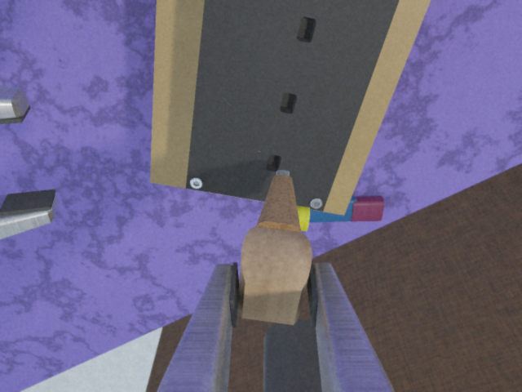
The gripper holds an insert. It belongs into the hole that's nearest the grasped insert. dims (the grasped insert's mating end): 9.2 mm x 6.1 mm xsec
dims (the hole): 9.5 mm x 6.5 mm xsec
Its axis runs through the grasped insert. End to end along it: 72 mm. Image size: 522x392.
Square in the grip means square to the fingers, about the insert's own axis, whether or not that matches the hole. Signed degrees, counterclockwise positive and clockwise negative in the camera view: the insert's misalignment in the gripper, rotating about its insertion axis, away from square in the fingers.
-7°
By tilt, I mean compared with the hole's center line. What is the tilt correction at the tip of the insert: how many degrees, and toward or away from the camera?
2° away from the camera
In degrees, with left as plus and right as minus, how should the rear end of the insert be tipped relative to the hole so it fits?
-5°
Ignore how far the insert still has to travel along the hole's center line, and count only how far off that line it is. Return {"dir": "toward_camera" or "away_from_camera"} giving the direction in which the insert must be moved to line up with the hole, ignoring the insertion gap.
{"dir": "away_from_camera"}
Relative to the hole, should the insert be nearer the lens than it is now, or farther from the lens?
Farther
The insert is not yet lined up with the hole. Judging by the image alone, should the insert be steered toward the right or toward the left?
Toward the left
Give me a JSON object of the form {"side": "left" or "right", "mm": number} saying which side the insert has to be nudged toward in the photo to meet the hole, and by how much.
{"side": "left", "mm": 4.0}
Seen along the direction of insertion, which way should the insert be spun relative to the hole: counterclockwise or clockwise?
It should be spun clockwise.
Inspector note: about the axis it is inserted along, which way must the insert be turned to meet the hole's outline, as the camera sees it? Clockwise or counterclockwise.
clockwise
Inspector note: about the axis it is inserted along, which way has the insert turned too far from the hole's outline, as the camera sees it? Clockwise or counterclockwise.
counterclockwise
